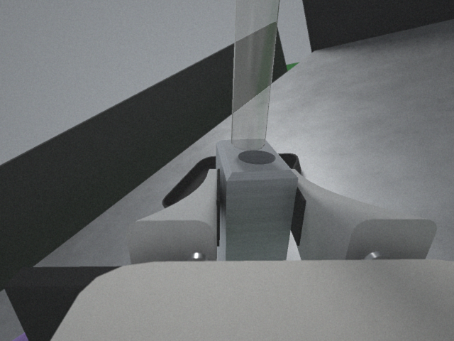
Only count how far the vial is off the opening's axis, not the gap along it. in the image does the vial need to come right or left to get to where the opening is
right

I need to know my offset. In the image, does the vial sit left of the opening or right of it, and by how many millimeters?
Left of it, 4 mm

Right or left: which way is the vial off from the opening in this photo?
It's off to the left.

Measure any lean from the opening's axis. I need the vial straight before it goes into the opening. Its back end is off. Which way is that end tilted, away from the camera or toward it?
Toward the camera.

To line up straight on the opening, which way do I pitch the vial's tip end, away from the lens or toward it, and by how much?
Toward the lens, 2°
